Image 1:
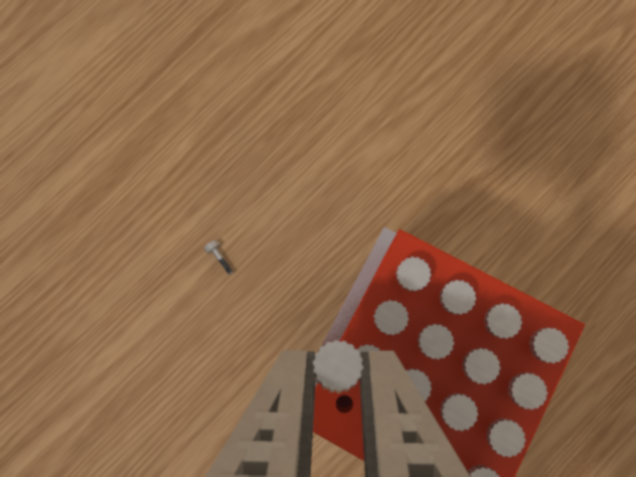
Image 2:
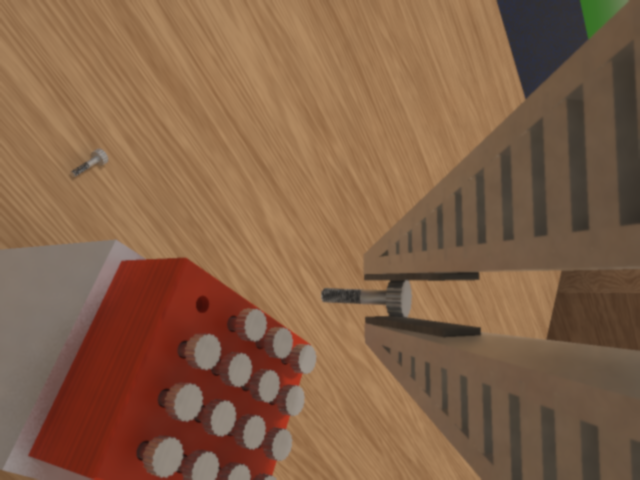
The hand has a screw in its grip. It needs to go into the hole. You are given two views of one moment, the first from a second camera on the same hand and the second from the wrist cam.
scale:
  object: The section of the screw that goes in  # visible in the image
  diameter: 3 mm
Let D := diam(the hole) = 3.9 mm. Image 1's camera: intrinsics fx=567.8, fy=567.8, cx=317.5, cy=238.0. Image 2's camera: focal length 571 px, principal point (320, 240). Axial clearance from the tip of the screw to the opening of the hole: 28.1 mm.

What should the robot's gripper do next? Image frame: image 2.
Swing the screw's rear end 12 degrees to the near side, pivoting on its leading end. Shift the screw 2 mm toward the bottom of the picture and 7 mm to the near side. Then push it straight in.
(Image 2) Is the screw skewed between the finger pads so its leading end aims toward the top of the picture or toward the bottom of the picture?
up
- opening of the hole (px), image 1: (344, 404)
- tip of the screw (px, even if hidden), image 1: (334, 381)
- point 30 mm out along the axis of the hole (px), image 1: (346, 425)
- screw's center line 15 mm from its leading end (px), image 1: (337, 367)
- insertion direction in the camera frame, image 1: [0.03, 0.17, 0.99]
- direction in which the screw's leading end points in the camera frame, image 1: [0.00, 0.37, 0.93]
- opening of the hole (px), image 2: (202, 304)
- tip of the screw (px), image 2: (323, 295)
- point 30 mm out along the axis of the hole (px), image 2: (310, 307)
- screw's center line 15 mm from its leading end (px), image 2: (395, 298)
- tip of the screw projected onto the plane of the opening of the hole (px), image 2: (225, 294)
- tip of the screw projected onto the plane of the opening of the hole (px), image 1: (335, 371)
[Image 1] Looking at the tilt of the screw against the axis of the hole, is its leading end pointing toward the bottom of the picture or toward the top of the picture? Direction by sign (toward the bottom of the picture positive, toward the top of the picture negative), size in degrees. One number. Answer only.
12
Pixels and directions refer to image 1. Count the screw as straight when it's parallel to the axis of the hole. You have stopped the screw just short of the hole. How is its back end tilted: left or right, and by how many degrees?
Right, 2°
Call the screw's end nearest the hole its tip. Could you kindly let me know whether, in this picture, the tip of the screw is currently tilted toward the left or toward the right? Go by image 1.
The tip is tilted toward the left.
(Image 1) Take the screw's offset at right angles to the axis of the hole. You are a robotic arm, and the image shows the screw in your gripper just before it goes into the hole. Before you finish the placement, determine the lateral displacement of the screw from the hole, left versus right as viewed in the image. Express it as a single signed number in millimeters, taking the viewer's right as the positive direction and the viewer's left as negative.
-2 mm
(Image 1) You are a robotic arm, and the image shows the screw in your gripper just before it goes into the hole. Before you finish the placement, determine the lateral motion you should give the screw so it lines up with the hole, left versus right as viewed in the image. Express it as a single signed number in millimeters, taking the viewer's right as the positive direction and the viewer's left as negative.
+2 mm
